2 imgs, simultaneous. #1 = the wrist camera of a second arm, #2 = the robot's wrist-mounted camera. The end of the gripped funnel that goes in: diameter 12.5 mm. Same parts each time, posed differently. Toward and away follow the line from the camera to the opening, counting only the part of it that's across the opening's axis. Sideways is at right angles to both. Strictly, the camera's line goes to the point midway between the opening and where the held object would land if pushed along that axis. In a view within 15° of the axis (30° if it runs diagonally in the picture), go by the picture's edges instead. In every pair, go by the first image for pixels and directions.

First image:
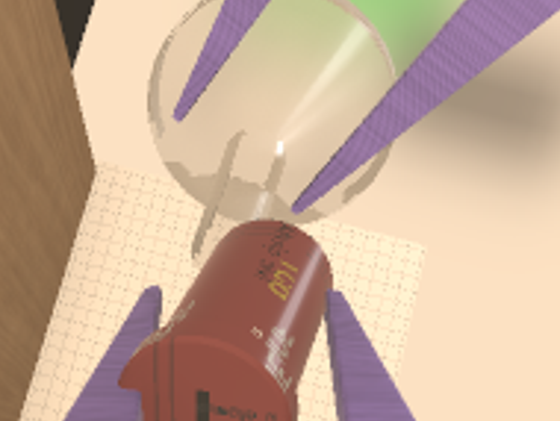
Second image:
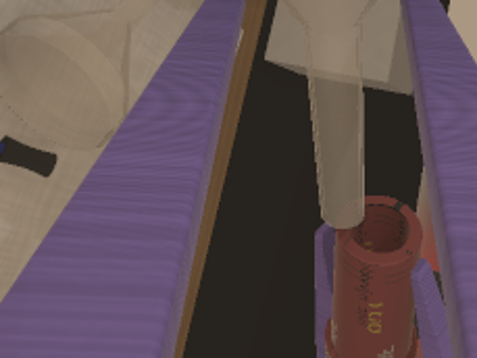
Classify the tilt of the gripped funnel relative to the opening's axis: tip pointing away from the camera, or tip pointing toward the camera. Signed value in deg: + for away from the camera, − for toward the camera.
-5
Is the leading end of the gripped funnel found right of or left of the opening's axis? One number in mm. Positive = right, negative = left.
-8.6
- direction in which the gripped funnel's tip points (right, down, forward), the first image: [-0.13, 0.40, -0.91]

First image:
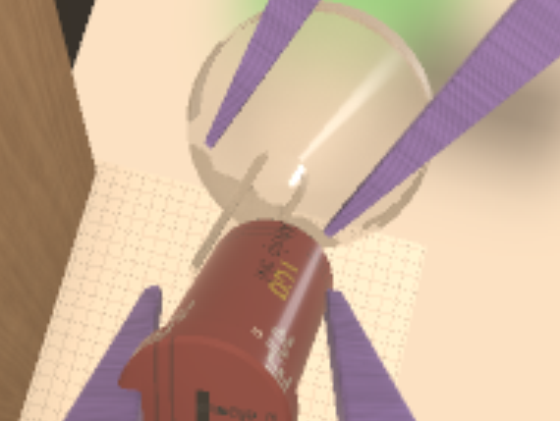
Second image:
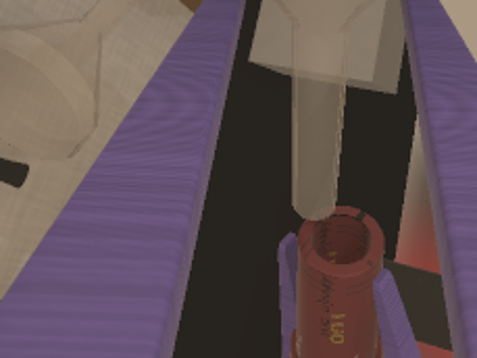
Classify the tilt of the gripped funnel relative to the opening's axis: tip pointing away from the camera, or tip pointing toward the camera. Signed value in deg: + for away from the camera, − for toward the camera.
-3
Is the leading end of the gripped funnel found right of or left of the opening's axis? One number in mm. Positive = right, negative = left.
-7.4
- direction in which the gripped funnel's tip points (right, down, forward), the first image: [-0.23, 0.38, -0.90]

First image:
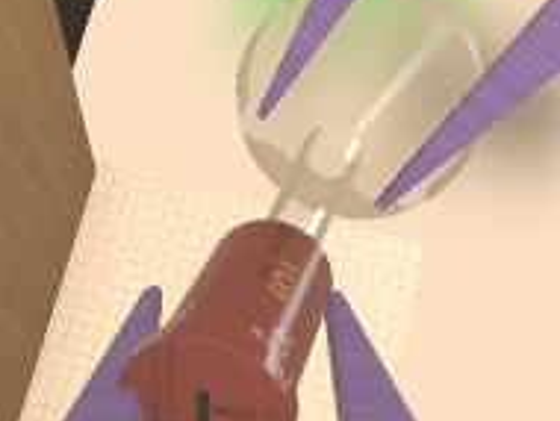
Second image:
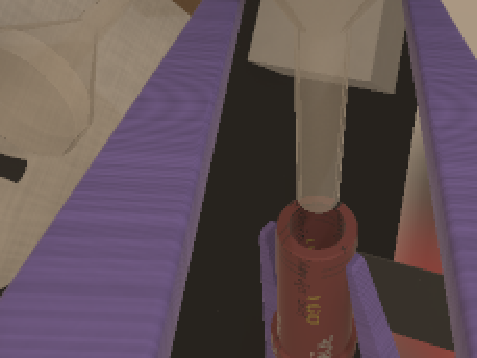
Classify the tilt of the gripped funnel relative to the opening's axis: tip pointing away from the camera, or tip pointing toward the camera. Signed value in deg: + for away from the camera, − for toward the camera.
0
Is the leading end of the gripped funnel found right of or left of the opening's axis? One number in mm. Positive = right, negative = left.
0.0
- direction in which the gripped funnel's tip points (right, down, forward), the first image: [-0.24, 0.42, -0.88]

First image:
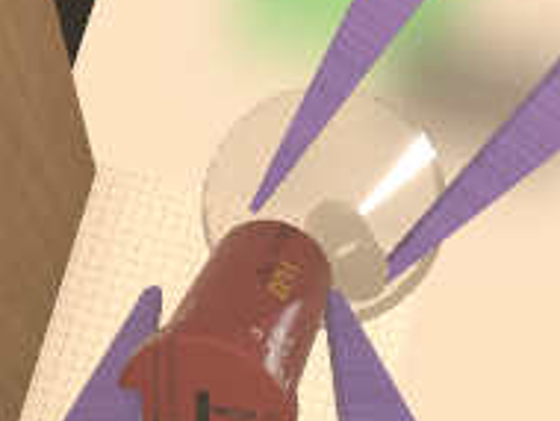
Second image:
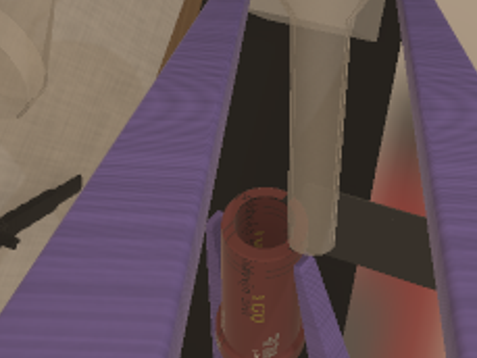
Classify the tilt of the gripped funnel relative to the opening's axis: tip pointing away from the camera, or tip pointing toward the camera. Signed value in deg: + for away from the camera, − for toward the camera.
-19
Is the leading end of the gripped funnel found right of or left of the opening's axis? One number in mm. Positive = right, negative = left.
12.2
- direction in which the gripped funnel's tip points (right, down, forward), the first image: [-0.02, 0.16, -0.99]

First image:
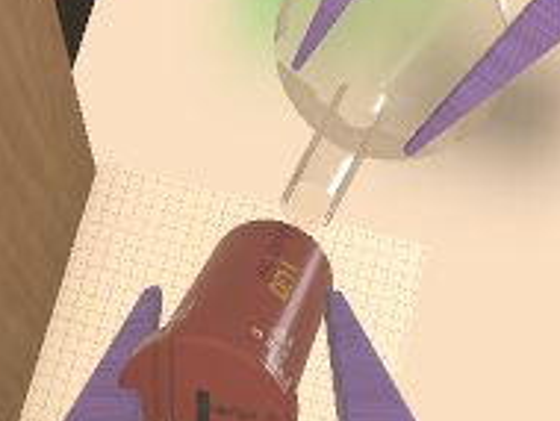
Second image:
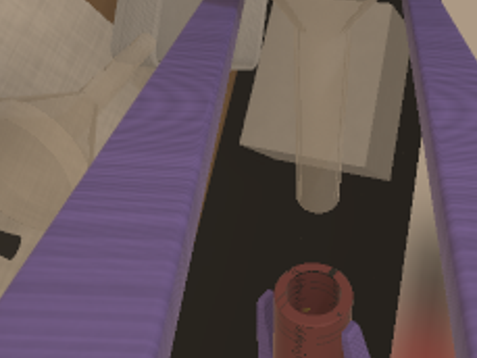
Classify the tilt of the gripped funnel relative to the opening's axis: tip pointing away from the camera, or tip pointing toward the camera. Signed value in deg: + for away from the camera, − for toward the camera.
6
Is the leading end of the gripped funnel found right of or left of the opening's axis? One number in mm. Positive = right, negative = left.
0.2
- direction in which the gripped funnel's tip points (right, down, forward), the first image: [-0.30, 0.49, -0.82]
